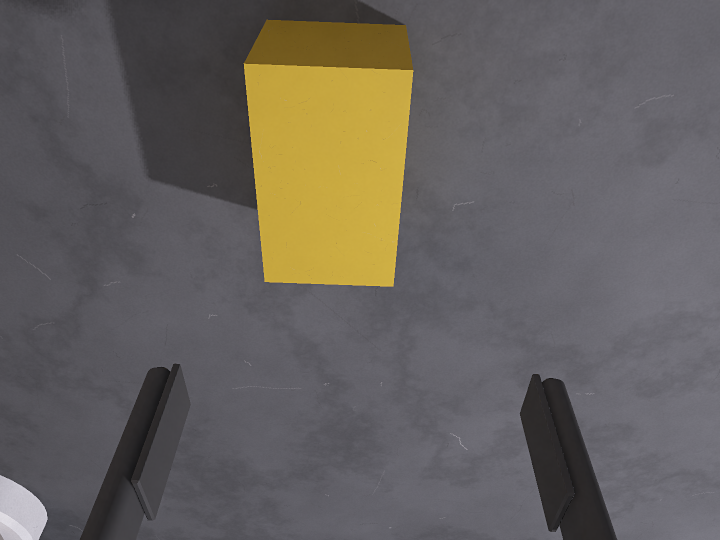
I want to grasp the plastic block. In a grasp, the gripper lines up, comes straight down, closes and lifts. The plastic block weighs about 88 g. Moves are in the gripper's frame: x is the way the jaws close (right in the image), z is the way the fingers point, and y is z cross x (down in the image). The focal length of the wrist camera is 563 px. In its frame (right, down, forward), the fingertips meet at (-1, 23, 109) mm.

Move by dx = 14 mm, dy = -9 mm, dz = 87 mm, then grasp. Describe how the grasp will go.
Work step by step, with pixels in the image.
Open fingertips: (300, 141) and (517, 148)
Their height above the table: 11 mm
Way in: a finger hits the plastic block at (291, 202).
Answer: A finger hits the plastic block on the way in.
